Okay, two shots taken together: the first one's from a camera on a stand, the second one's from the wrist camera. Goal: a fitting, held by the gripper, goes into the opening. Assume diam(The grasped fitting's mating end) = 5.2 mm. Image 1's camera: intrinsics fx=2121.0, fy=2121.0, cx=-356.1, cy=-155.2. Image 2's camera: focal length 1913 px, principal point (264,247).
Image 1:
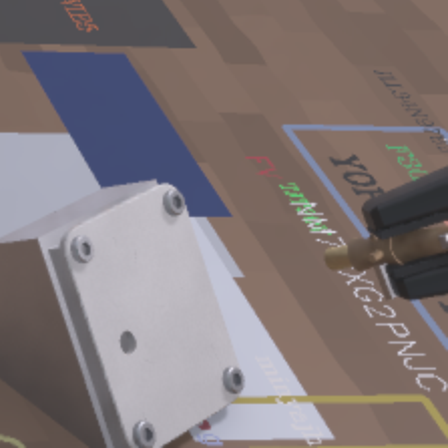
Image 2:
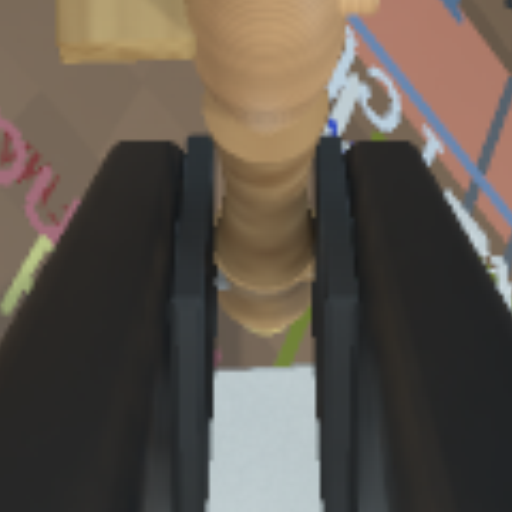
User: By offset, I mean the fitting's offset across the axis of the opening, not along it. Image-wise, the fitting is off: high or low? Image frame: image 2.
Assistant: Low
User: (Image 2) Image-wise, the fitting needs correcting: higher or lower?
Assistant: Higher
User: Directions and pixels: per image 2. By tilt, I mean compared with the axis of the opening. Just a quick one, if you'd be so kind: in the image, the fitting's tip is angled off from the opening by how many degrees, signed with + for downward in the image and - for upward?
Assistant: -4°
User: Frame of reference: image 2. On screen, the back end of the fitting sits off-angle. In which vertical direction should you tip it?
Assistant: Up
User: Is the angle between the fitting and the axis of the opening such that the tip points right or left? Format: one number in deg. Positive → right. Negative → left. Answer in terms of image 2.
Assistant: -3
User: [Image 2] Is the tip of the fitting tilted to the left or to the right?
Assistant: The tip is tilted to the left.
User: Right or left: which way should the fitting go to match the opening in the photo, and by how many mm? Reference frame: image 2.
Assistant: Left, 15 mm
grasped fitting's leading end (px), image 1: (330,259)
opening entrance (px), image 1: (128,342)
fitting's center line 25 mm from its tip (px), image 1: (425,242)
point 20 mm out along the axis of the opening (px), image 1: (189,337)
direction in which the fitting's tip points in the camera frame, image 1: [-0.62, 0.30, 0.73]
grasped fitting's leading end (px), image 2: (265,303)
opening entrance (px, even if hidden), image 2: (158,470)
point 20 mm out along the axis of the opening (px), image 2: (139,425)
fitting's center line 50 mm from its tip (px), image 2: (265,75)
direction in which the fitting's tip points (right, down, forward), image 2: [0.00, 0.28, 0.96]
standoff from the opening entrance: 67 mm
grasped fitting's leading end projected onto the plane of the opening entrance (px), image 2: (291,488)
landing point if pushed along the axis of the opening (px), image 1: (116,283)
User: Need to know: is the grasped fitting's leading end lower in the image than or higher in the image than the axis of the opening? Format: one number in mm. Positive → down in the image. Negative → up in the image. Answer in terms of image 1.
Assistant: -15
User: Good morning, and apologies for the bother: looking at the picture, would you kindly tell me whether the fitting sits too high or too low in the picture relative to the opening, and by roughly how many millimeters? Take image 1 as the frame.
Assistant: Too high, by 15 mm
